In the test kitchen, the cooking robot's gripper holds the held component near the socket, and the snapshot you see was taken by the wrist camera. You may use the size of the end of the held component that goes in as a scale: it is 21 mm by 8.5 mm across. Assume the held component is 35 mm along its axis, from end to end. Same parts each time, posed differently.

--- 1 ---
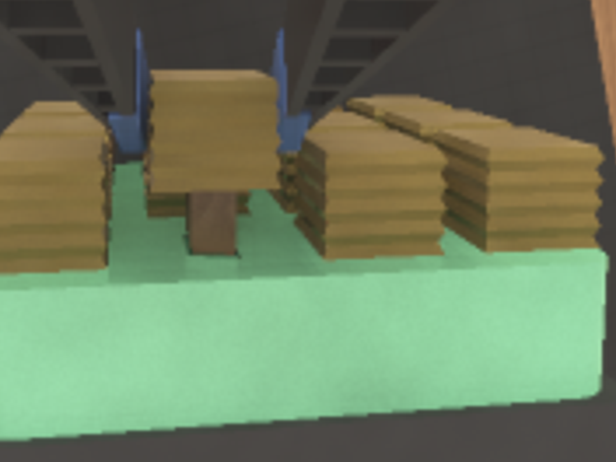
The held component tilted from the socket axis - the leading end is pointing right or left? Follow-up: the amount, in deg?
0°
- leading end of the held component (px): (209, 242)
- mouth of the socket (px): (209, 243)
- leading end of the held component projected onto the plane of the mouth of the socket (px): (209, 243)
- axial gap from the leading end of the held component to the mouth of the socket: 0 mm

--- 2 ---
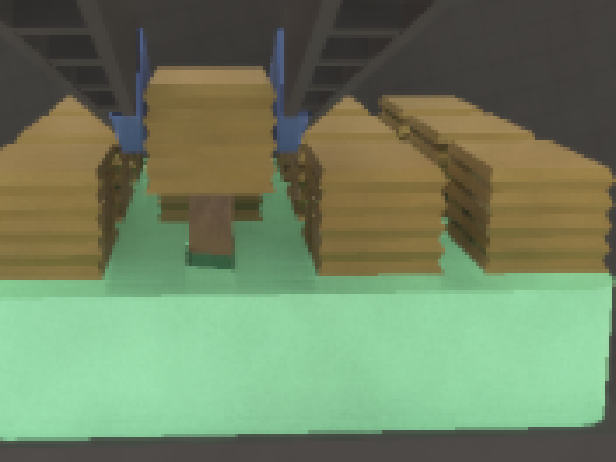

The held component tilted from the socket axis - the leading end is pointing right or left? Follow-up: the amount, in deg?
0°
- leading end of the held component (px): (210, 241)
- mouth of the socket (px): (210, 252)
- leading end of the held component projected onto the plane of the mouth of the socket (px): (210, 252)
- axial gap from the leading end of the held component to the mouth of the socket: 2 mm

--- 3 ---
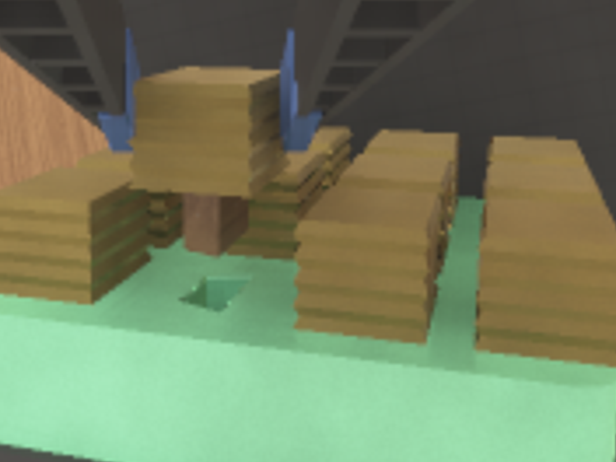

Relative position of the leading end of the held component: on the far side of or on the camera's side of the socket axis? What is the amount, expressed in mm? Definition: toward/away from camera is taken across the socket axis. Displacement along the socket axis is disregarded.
0 mm

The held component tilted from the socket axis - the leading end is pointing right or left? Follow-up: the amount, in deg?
0°
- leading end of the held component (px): (215, 241)
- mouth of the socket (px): (214, 290)
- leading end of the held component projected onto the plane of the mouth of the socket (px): (215, 290)
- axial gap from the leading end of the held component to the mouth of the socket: 11 mm

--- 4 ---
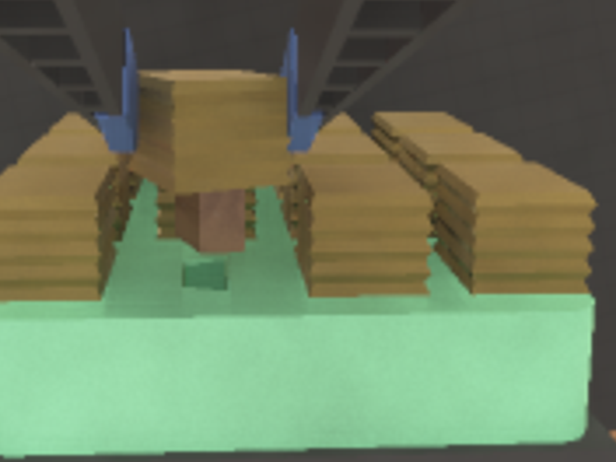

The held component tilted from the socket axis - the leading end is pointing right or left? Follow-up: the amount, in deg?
0°
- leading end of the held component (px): (206, 242)
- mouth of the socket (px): (206, 272)
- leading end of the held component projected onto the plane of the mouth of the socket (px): (206, 282)
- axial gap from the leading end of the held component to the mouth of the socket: 9 mm

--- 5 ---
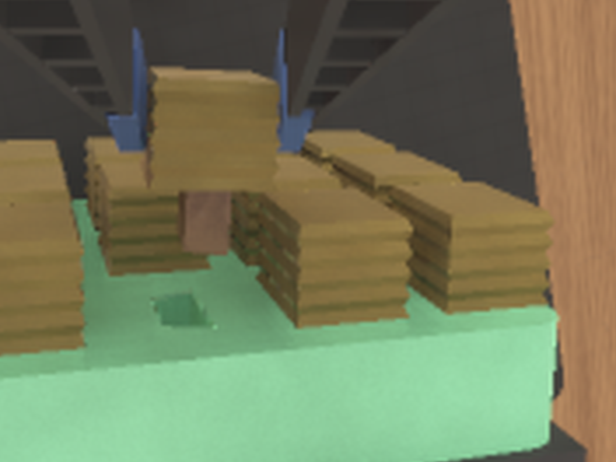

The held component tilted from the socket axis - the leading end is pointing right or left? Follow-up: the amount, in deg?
2° left
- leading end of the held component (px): (200, 242)
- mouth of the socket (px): (180, 309)
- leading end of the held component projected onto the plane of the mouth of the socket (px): (199, 309)
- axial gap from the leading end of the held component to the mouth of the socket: 15 mm

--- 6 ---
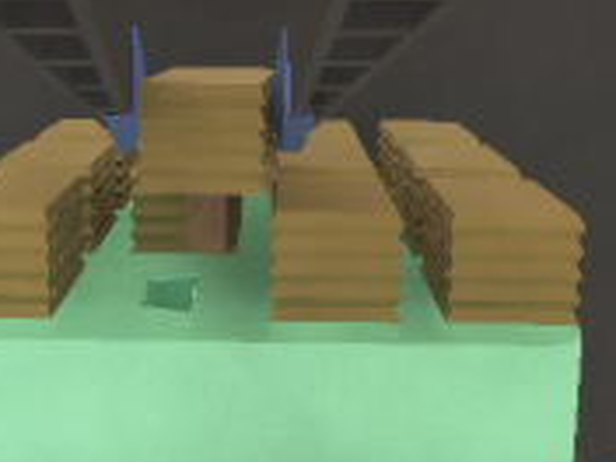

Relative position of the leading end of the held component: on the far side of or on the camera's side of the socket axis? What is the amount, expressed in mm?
4 mm to the far side

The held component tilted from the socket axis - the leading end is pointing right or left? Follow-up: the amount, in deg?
0°
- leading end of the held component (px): (214, 241)
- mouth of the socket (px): (170, 290)
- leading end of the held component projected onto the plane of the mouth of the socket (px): (214, 283)
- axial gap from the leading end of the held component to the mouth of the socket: 9 mm

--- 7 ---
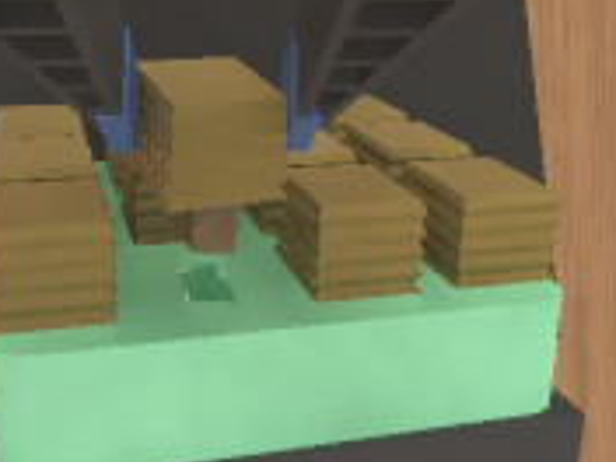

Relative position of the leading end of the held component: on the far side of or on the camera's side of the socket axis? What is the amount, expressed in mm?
3 mm to the camera's side

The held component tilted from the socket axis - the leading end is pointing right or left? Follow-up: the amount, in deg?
2° left
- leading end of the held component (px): (199, 234)
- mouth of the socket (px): (204, 282)
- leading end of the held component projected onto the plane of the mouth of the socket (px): (199, 287)
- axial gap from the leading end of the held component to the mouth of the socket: 12 mm
